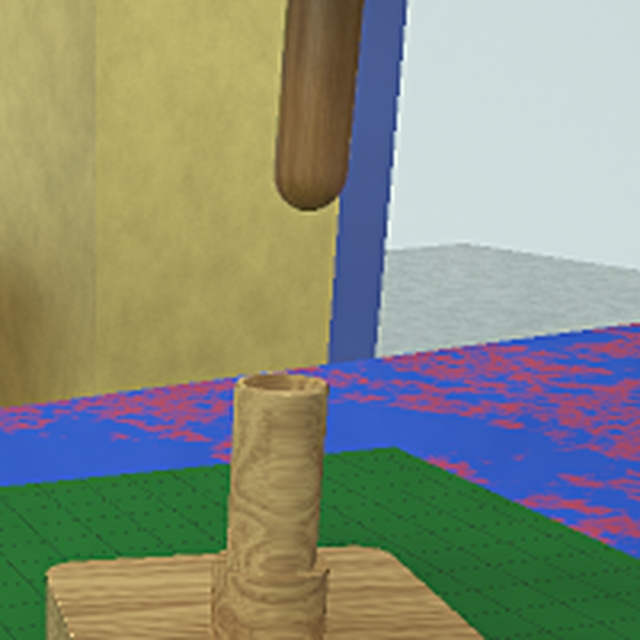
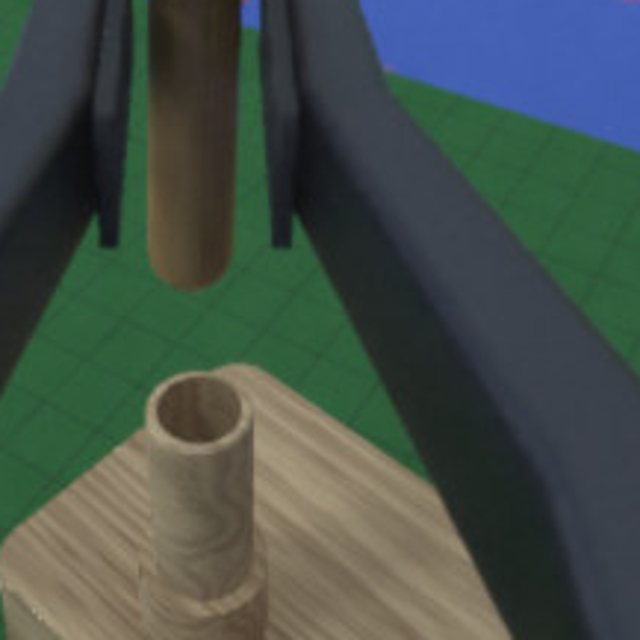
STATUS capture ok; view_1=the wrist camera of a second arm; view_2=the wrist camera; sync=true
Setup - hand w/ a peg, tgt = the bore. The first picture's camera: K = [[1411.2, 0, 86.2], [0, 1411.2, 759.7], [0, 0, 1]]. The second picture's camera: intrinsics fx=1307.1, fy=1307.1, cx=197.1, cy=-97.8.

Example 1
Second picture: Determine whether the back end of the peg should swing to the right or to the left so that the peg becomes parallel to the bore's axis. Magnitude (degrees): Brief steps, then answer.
Tip at [190, 279]
30 mm back along its center line: [194, 56]
If it were straight, that would be at [183, 55]
The difference has a component of 10.7 px to the right
At about 9.59 px/mm, that's 10.7 / 9.59 = 1.1 mm
Its back end leans asin(1.1 / 30) = 2° that way, so its tip points to the left
Final answer: 2 degrees left
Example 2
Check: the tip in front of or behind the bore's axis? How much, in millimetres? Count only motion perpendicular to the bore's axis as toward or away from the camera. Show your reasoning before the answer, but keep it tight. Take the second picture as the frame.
The second picture: tip at [190, 279], bore at [199, 409]
The first picture: tip at [307, 210], bore at [281, 382]
Let g be the gap along the axis, d the offset away from the second picture's camera, and s the offset to the right in the second picture
s ≈ -0.6 mm
In the second picture it looks 13.8 mm out along the axis: 0.69 g + 0.73 d = 13.8
In the first picture it looks 22.0 mm out along the axis: 0.98 g + 0.09 d + 0.18 s = 22.0
Solving: g = 22.8 mm, d = -2.6 mm
Final answer: 2.6 mm in front
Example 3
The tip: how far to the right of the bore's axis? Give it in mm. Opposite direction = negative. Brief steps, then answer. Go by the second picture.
Tip at [190, 279], bore at [199, 409]
Gap along the axis ≈ 22.8 mm
Pushed straight in, it lands at [194, 425]
Its miss has a component of 4.8 px to the left
Scale that way ≈ 8.15 px/mm
Offset = 4.8 / 8.15 = 0.6 mm
Final answer: -0.6
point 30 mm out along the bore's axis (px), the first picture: [296, 150]
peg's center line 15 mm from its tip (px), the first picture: [318, 84]
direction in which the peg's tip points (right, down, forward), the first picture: [-0.02, 0.90, 0.43]
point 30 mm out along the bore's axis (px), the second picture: [193, 215]
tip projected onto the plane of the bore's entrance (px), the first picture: [295, 385]
